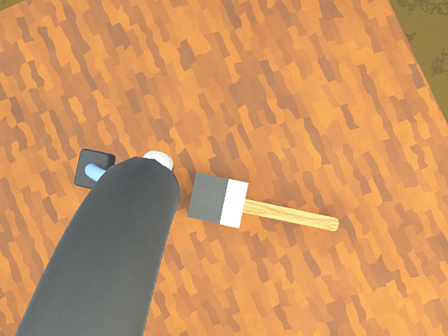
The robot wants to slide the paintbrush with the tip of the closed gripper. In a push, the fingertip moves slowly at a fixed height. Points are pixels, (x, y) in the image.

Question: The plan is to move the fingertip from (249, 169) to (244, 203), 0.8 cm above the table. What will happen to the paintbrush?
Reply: It slides along with almost no turn.
